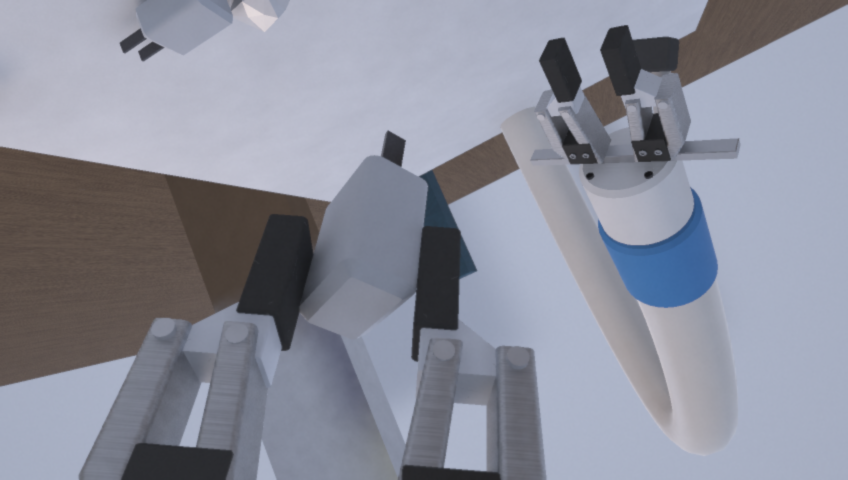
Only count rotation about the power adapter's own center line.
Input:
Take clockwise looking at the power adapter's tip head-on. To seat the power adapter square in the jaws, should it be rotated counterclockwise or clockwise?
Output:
Clockwise
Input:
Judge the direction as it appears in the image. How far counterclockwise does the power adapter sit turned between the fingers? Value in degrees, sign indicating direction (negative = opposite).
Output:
-31
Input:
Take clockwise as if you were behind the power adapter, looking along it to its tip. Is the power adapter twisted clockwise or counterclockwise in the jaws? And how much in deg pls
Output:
Clockwise, 31°
